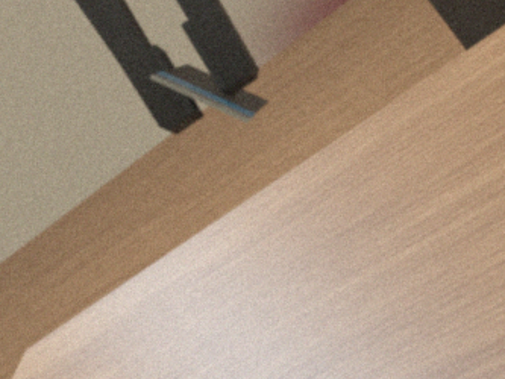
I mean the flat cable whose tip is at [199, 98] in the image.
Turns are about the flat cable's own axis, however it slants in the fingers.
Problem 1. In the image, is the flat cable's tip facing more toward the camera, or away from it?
toward
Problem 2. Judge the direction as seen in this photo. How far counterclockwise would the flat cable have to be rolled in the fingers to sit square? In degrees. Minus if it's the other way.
-31
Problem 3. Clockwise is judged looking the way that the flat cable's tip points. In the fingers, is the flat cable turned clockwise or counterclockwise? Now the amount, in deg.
clockwise, 31 degrees
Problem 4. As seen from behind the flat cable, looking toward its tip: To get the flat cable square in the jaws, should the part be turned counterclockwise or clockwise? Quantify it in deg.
counterclockwise, 31 degrees
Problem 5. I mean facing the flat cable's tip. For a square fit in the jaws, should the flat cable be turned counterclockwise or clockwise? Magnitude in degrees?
clockwise, 31 degrees
